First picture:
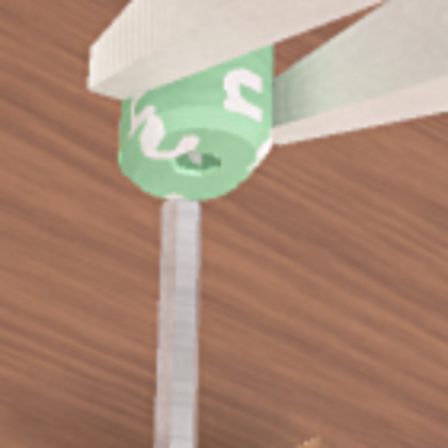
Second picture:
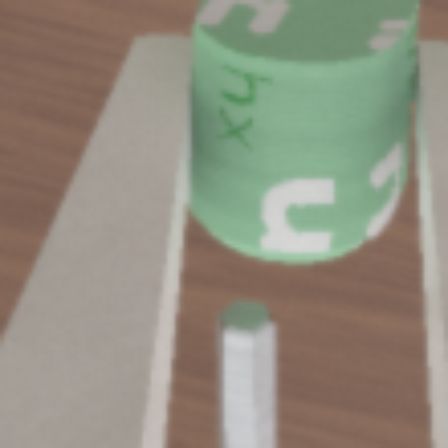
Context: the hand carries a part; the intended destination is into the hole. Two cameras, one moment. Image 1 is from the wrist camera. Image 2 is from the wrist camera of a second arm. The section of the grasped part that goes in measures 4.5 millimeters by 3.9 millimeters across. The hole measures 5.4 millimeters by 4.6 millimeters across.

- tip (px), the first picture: (182,204)
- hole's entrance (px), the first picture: (196,164)
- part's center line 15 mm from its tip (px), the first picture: (178,337)
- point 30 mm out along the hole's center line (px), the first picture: (189,416)
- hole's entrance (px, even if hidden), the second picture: (297,205)
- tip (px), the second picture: (244,315)
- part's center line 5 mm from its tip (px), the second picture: (245,372)
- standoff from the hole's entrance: 0.0073 m
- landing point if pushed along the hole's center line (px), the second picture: (249,224)
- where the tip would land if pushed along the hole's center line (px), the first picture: (184,144)
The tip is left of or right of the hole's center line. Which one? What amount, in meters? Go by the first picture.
0.0014 m left
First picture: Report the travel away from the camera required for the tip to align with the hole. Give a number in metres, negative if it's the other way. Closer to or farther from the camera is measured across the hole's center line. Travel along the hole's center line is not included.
+0.0045
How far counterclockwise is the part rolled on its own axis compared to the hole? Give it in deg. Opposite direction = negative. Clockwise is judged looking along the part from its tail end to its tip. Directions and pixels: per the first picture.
0
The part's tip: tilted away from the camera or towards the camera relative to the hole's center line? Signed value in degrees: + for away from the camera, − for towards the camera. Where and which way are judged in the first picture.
-7
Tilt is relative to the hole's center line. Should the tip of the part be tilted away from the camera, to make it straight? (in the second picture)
Yes
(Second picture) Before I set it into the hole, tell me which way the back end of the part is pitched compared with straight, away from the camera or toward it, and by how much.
Away from the camera by 6°
